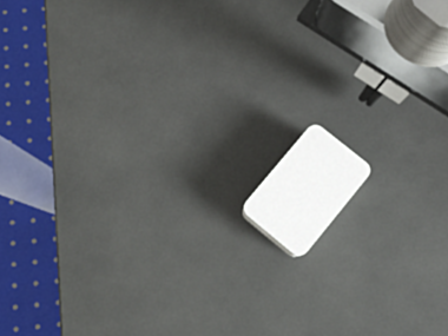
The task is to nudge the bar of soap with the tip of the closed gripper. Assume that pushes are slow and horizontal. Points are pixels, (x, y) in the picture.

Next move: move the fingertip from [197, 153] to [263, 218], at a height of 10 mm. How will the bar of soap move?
It slides, and turns counterclockwise by about 20° (seen from above).
